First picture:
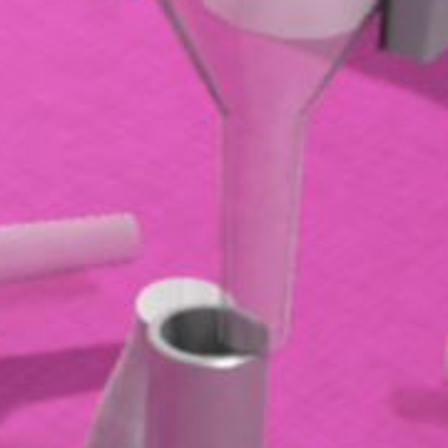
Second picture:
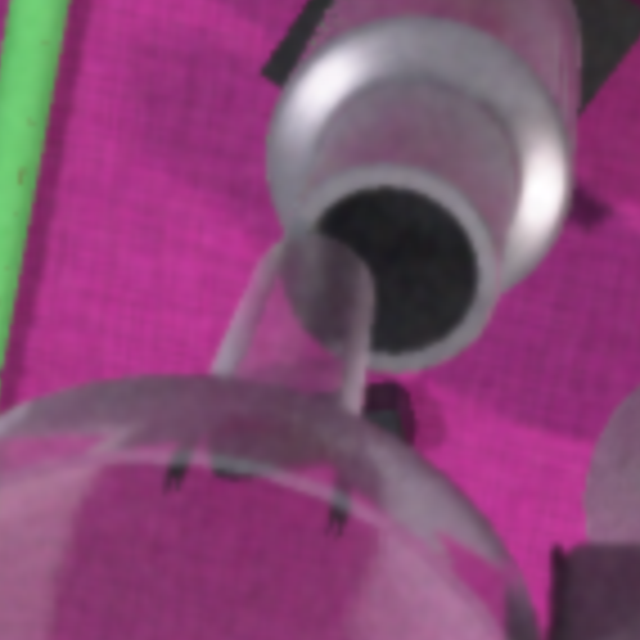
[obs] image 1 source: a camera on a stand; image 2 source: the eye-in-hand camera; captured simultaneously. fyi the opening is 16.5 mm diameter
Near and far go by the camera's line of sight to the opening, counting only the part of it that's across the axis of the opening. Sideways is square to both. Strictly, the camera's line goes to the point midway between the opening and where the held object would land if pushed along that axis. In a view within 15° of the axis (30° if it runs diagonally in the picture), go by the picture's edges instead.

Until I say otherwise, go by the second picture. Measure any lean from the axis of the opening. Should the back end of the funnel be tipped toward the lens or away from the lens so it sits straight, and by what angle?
Toward the lens, 2°
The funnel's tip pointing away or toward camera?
toward
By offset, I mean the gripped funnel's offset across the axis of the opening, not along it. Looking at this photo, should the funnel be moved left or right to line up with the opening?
It should be moved right.
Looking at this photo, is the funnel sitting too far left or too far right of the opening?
It's sitting too far left.
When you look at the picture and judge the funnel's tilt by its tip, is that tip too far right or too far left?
The tip is too far left.
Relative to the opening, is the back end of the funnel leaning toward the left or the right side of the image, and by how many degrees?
Toward the right side, 2 degrees
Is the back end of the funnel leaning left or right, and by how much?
Right, 2°
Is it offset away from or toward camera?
Away
